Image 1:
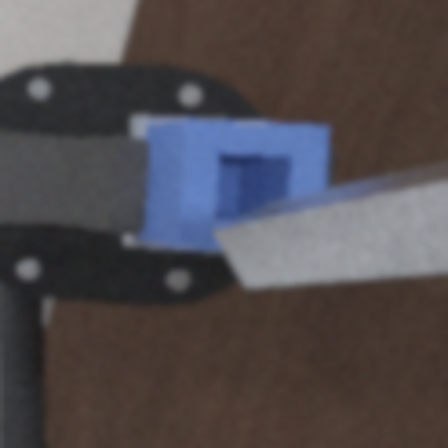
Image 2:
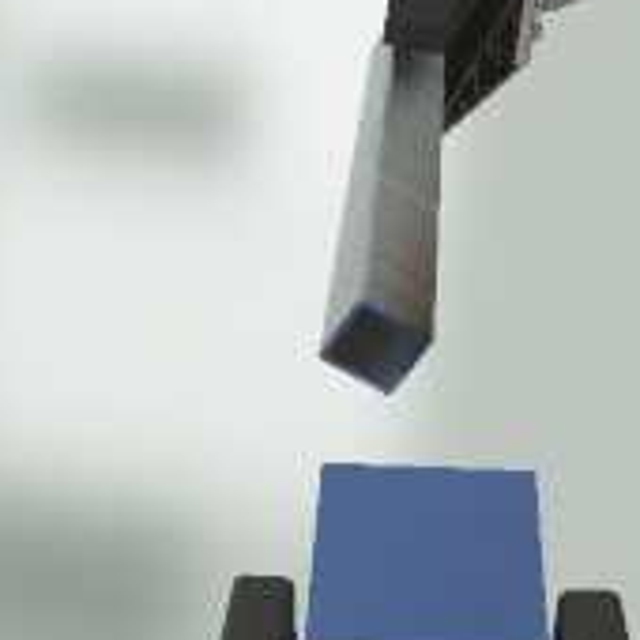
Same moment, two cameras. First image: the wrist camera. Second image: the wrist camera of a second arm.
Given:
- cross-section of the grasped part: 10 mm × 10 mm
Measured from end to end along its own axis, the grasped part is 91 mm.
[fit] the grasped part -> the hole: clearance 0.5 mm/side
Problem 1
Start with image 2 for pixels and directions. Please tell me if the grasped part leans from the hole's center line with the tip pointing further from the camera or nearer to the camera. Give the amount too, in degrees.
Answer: 9° nearer
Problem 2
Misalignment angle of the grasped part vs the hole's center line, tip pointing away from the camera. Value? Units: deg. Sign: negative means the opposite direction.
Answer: -9
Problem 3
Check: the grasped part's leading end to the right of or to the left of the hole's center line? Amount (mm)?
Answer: 6 mm left
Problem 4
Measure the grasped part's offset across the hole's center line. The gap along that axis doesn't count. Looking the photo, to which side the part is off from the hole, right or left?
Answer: Left
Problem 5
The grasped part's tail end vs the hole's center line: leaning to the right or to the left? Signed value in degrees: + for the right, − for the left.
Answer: 1
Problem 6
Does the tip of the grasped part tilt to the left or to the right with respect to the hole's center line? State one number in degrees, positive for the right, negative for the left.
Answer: -1
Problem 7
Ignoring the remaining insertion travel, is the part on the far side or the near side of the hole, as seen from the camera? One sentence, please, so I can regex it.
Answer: It is on the near side.
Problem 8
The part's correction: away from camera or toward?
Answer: Away from the camera.
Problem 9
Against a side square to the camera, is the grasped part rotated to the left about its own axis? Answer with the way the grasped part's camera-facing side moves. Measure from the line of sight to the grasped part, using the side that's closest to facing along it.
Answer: no
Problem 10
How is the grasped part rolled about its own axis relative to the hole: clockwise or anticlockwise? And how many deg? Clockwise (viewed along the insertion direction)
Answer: 30° anticlockwise
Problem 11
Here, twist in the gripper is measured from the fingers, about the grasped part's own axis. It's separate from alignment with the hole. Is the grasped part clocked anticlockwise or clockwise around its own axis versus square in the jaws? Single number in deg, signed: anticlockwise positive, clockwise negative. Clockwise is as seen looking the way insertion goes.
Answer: 27
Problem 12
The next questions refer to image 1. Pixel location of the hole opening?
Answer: [253, 187]
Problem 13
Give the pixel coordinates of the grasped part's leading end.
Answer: [260, 245]
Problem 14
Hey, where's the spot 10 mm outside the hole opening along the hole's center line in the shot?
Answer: [280, 189]
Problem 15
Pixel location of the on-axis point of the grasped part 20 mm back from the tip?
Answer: [332, 234]
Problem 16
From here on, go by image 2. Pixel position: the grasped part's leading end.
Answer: [375, 347]
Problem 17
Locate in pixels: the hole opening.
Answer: [424, 535]
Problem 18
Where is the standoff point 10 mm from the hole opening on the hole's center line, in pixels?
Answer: [425, 461]
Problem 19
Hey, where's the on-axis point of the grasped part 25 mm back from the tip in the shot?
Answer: [387, 235]
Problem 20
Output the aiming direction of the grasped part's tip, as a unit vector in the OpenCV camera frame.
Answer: [-0.05, 0.44, -0.89]
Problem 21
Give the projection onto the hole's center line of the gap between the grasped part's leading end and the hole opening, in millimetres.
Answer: 19
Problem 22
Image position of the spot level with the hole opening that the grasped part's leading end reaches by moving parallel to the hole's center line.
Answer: [368, 478]
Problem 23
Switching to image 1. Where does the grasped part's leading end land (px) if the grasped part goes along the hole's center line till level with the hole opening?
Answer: [210, 236]
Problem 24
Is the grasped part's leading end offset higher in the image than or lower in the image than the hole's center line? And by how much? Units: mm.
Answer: 9 mm lower
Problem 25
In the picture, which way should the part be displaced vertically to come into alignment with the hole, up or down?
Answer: Up
